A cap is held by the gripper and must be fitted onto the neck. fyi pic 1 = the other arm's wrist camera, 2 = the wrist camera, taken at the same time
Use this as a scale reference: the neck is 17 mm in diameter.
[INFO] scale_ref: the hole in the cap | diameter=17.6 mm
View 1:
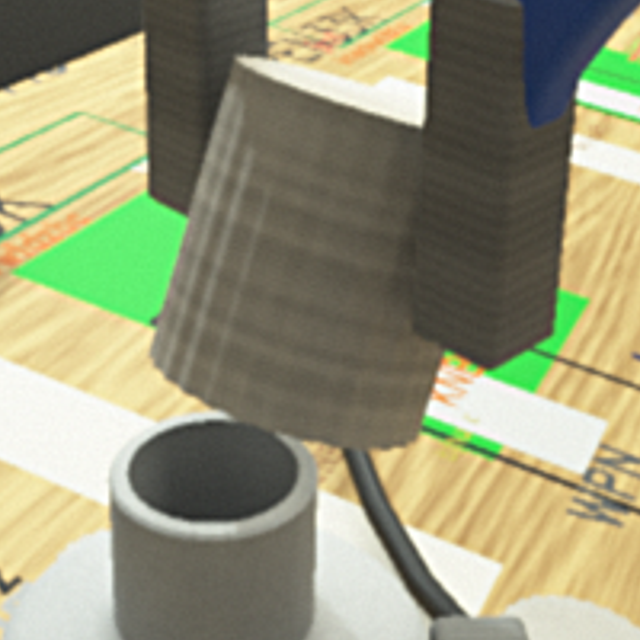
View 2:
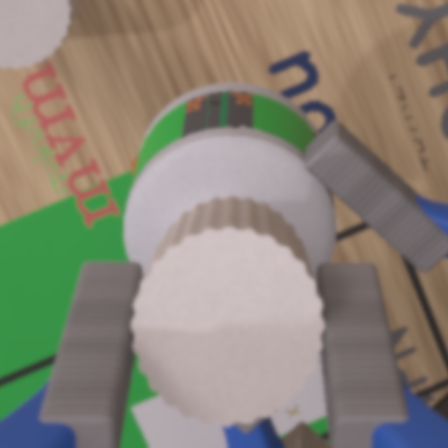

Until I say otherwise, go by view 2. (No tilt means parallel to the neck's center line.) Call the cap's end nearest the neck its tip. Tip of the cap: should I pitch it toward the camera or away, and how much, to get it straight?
Toward, 22°
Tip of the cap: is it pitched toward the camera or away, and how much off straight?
Away, 22°
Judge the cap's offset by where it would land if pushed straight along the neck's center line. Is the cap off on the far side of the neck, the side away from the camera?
No
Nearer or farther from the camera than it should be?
nearer
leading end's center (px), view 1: (284, 389)
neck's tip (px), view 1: (213, 469)
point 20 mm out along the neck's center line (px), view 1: (211, 249)
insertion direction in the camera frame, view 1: [-0.01, 0.92, 0.39]
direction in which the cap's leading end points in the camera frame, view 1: [-0.28, 0.95, 0.12]
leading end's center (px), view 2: (231, 275)
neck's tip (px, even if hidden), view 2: (228, 299)
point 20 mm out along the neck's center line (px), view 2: (224, 393)
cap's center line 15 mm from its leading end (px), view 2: (229, 303)
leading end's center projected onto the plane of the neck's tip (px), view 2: (231, 257)
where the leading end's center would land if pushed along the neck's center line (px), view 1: (283, 435)
